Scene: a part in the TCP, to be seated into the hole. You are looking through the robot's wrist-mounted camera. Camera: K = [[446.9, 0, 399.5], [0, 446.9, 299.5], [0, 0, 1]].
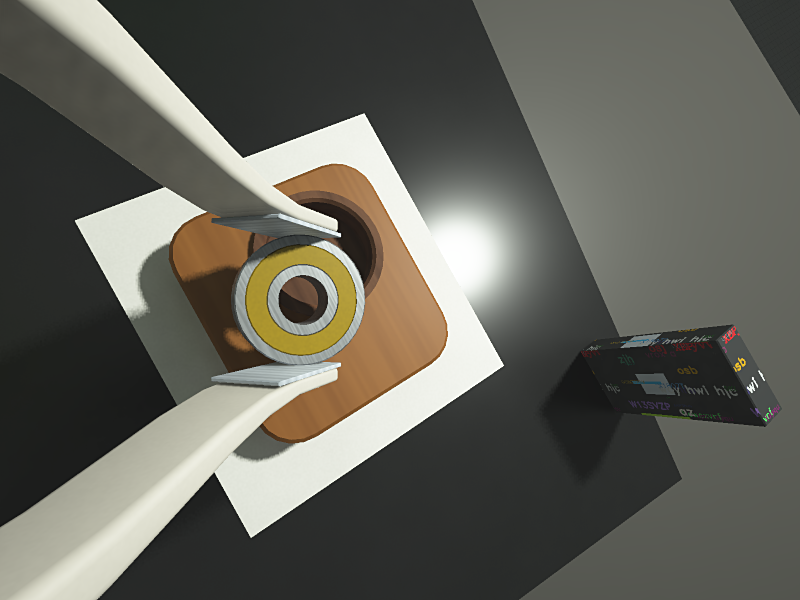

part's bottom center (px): (295, 300)
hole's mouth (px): (321, 251)
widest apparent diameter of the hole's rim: 109 px
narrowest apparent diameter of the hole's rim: 102 px
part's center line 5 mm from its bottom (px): (299, 300)
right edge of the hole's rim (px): (373, 256)
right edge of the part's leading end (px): (353, 302)
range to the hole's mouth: 12.6 cm

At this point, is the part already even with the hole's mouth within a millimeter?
no
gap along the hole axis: 11.9 mm
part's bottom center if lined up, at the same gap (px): (327, 239)
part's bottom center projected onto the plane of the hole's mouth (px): (292, 307)

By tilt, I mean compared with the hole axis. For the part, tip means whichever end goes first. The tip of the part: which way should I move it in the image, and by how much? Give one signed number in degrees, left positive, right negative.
-7.2°

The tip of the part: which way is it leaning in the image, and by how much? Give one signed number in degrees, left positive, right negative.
7.2°

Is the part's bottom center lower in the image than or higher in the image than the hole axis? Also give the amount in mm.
lower, 15.8 mm

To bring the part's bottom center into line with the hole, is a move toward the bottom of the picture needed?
no

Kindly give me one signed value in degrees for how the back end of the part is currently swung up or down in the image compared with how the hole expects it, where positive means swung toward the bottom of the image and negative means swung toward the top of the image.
+8.9°
